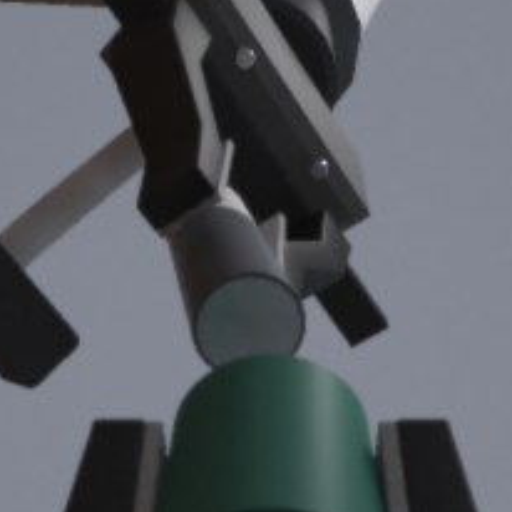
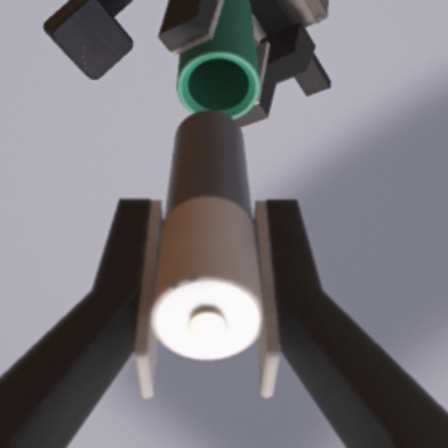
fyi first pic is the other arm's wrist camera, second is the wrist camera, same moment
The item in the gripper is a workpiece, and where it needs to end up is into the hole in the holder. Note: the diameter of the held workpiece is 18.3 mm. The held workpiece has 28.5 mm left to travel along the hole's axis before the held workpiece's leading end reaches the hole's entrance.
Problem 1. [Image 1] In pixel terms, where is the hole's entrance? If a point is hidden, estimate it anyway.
[270, 437]
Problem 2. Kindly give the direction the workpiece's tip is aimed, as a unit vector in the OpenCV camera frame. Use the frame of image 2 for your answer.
[-0.03, -0.48, 0.88]
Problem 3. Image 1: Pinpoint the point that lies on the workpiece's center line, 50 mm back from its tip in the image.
[213, 240]
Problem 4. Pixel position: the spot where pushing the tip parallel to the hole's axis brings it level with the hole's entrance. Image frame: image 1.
[245, 429]
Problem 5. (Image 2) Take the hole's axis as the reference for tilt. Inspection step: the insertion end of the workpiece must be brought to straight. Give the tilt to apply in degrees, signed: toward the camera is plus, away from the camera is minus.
11.7°
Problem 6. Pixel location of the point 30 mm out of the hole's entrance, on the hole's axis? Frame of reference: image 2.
[220, 151]
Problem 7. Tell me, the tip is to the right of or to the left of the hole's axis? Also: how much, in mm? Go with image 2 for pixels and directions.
Left, 2.8 mm
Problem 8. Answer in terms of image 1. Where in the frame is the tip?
[249, 327]
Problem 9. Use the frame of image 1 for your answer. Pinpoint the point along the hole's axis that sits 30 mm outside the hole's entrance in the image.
[270, 330]
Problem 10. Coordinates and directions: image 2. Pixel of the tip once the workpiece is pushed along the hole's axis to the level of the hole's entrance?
[209, 82]
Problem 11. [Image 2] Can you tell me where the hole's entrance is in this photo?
[218, 88]
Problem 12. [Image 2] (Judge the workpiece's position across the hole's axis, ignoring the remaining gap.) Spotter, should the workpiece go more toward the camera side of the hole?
No
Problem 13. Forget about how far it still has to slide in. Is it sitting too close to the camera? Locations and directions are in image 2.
Yes
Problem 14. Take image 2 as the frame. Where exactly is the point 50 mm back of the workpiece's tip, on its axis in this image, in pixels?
[208, 262]
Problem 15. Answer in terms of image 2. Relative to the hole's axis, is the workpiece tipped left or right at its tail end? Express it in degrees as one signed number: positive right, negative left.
0.0
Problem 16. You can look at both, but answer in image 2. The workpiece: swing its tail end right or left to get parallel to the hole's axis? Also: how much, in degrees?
0.0°
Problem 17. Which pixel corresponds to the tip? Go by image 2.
[209, 141]
